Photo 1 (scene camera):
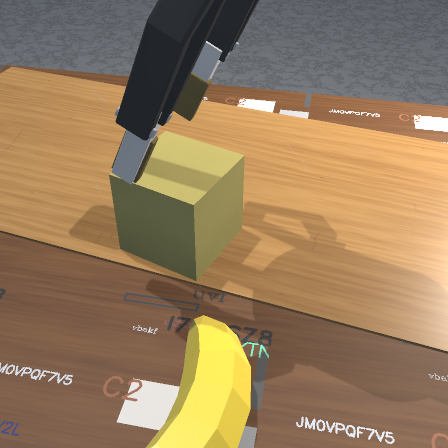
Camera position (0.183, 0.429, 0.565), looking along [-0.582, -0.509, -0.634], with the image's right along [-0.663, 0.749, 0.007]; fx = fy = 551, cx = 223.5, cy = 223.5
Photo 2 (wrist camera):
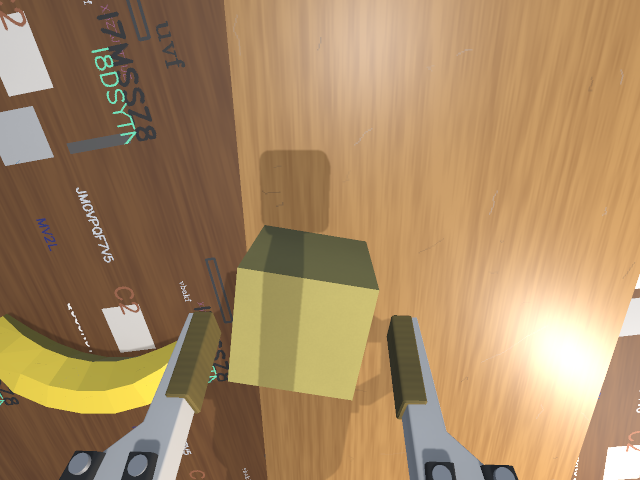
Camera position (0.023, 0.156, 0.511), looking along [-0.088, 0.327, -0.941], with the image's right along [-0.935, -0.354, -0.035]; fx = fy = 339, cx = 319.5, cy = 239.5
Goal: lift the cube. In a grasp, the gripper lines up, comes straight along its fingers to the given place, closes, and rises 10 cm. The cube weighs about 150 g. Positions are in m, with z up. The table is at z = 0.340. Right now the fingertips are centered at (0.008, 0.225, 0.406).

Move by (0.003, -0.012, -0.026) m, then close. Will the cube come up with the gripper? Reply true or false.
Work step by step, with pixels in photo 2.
Open fingertips: (236, 263) and (383, 265)
Their height above the table: 0.040 m
Way in: clear.
The fingers overlap it by 0.019 m from their tips.
Width at the pads: 0.056 m
Once gripped, the pads press on it about 5° from head-on.
Weight: about 150 g
Center of mass: (304, 304)
The pads can hold that.
Answer: true
